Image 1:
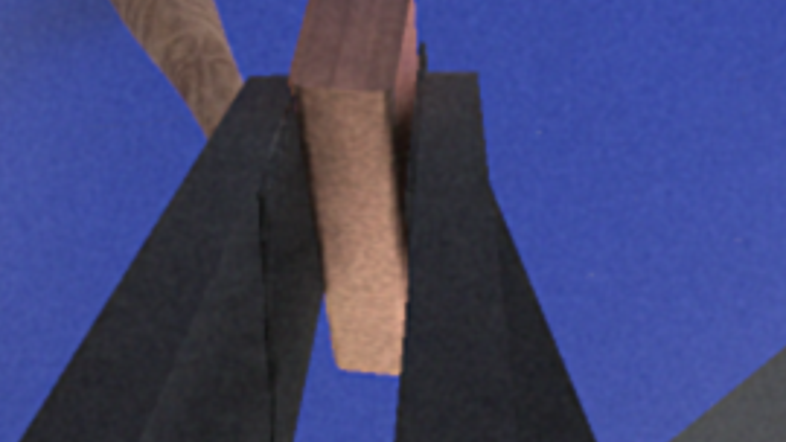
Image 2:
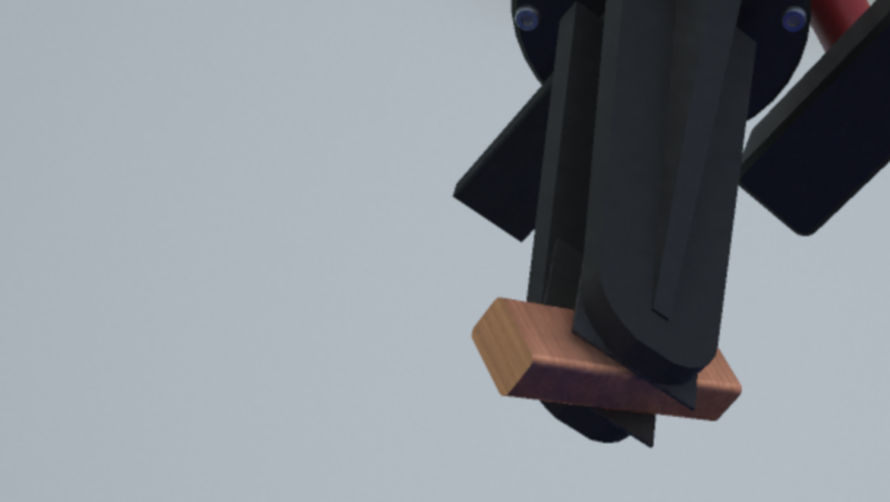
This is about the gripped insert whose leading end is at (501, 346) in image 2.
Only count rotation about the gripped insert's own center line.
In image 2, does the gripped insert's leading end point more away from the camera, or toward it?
toward
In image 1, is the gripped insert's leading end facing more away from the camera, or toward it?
away
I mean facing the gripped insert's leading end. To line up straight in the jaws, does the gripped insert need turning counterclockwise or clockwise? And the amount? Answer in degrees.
7° clockwise
